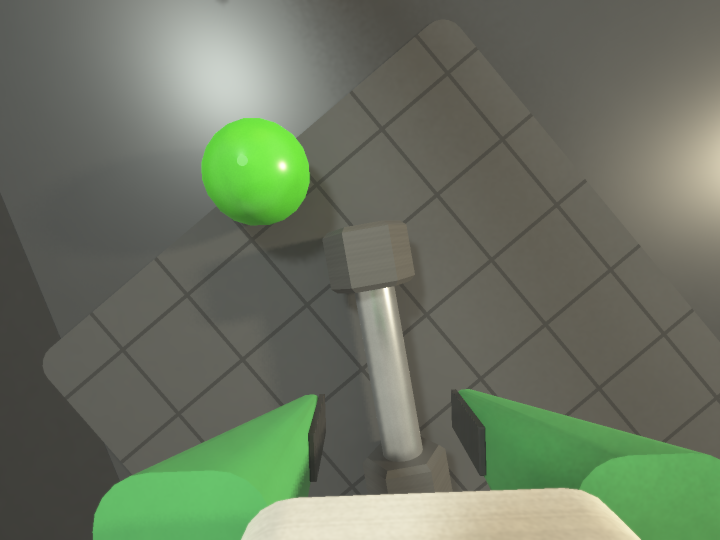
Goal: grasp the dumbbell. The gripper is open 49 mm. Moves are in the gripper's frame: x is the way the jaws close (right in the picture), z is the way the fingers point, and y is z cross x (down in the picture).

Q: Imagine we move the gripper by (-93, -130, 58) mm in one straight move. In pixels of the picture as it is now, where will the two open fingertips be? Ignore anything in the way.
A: (149, 132) and (242, 129)

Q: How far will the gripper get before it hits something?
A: About 142 mm

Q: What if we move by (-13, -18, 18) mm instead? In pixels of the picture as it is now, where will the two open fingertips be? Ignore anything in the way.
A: (298, 355) and (411, 352)

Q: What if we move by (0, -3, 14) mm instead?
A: (328, 393) and (443, 389)

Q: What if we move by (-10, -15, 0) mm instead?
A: (298, 375) and (424, 371)

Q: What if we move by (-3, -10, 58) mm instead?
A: (328, 352) and (420, 349)

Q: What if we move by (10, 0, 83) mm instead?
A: (353, 359) and (435, 356)

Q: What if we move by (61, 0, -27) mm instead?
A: (506, 438) and (657, 433)

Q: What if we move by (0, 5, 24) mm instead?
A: (330, 402) and (438, 398)

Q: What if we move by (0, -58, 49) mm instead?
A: (329, 263) and (425, 260)
